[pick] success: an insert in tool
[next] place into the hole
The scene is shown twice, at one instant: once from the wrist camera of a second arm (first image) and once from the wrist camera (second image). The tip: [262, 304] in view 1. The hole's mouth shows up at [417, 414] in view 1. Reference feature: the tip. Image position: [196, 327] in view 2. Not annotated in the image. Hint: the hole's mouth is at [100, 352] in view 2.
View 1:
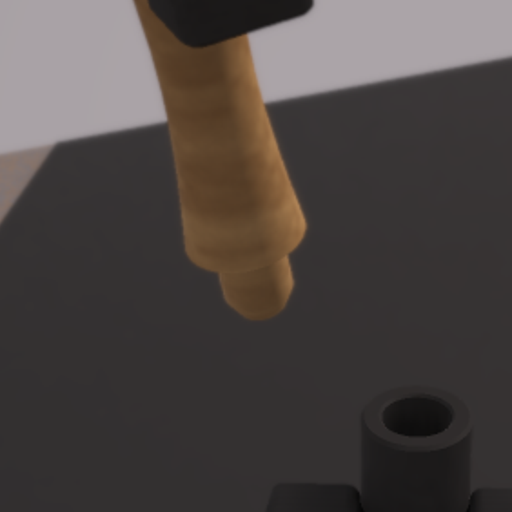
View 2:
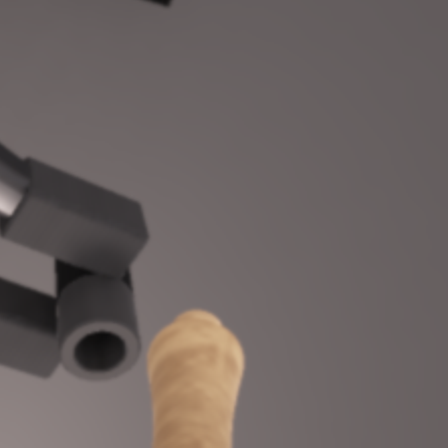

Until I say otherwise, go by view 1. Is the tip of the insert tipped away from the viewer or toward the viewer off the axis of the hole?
Away
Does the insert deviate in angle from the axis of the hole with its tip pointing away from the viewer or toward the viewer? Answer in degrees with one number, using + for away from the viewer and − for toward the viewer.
14
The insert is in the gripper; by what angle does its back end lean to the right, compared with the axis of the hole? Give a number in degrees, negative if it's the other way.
-7
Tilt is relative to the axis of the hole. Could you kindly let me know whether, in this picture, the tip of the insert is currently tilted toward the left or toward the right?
The tip is tilted toward the right.
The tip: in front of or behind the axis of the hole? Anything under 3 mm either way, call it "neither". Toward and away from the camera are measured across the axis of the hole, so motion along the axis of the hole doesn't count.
Behind
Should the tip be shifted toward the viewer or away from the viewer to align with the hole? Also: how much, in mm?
6 mm toward
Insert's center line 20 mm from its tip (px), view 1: [226, 155]
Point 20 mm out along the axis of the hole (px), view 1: [420, 249]
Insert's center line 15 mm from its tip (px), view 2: [194, 381]
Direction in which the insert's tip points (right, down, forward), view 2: [-0.01, -0.28, 0.96]
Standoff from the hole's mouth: 11 mm
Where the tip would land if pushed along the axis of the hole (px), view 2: [186, 280]
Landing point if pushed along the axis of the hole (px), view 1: [265, 388]
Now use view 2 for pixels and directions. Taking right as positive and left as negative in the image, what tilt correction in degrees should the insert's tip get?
-8°
